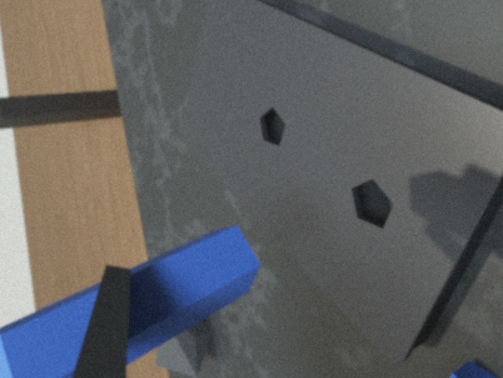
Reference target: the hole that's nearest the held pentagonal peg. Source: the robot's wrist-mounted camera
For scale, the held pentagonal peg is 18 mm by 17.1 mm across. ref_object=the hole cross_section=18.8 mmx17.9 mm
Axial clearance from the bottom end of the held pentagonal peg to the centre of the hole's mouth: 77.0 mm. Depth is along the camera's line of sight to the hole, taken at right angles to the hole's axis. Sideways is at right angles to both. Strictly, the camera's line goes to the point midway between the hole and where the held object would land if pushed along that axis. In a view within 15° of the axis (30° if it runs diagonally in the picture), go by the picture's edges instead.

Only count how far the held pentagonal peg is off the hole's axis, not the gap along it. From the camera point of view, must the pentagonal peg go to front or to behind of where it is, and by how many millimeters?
To behind, 16 mm

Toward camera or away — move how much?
16 mm away from the camera.

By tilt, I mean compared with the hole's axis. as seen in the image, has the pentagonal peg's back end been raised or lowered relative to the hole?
it's been lowered.

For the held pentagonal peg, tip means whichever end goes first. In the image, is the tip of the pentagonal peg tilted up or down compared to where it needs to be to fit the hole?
up

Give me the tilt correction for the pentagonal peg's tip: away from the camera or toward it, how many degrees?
Toward the camera, 2.7°

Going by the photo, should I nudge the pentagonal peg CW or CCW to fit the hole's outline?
Nudge it 7.6° CCW.

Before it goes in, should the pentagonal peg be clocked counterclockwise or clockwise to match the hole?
counterclockwise
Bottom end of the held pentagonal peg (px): (234, 256)
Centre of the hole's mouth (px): (371, 203)
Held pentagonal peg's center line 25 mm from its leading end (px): (155, 297)
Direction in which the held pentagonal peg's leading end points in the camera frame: [0.78, -0.15, 0.60]
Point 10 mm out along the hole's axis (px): (353, 208)
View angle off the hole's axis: 40.0°
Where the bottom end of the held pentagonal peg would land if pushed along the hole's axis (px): (408, 200)
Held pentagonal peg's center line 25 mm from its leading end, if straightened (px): (149, 284)
